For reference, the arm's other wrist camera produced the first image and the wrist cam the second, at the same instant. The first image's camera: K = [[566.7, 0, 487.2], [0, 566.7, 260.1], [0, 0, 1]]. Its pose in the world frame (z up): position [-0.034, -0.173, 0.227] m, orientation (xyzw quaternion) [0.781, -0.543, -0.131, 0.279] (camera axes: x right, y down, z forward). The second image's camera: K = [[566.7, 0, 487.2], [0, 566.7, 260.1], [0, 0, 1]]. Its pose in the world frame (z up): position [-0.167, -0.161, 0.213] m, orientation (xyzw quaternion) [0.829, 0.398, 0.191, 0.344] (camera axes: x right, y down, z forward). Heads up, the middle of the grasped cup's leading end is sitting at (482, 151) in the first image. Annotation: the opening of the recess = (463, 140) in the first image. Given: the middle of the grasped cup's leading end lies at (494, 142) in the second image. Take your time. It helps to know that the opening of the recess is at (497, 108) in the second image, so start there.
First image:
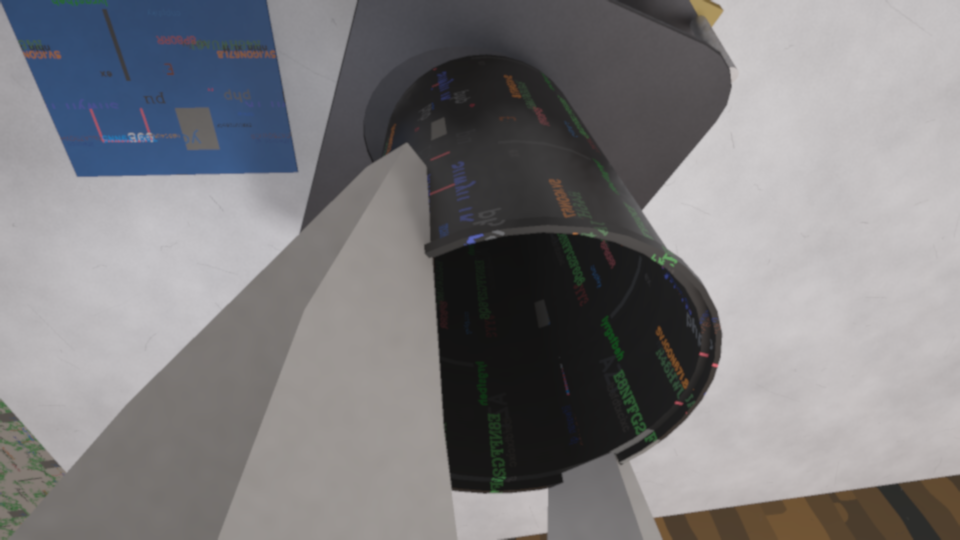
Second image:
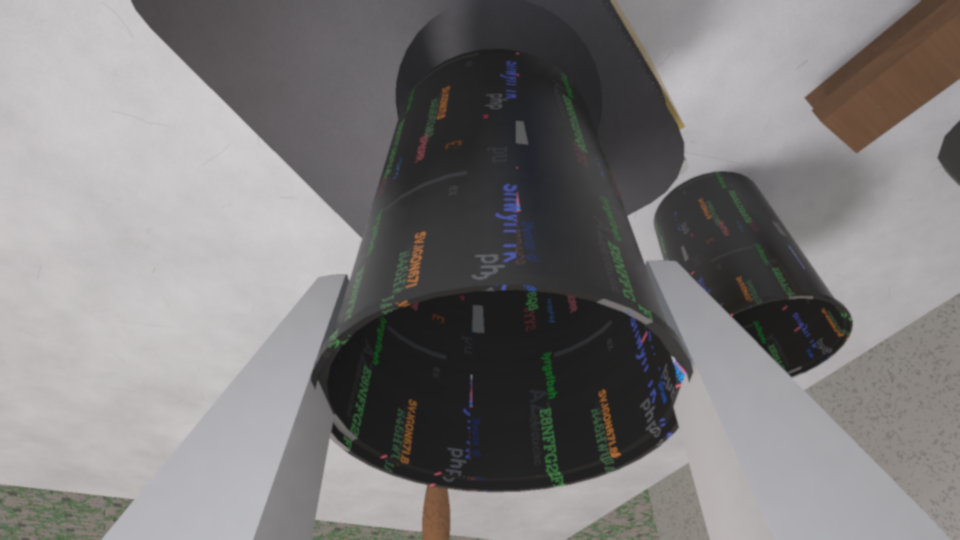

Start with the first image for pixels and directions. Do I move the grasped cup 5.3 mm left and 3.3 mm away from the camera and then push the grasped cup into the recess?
Not yet. Swing the grasped cup's rear end 4° left and 9° away from the camera, pivoting on its tip. Then make that move, and slide it straight in.
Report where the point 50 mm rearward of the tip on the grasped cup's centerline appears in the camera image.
(502, 263)
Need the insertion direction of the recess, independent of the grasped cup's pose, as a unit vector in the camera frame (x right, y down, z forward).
[-0.01, -0.74, 0.68]
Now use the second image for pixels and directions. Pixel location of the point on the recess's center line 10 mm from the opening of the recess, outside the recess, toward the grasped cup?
(494, 122)
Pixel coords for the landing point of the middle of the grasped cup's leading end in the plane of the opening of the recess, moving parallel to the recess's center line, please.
(497, 129)
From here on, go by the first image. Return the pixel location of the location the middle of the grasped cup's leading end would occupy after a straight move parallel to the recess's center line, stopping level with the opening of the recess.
(482, 131)
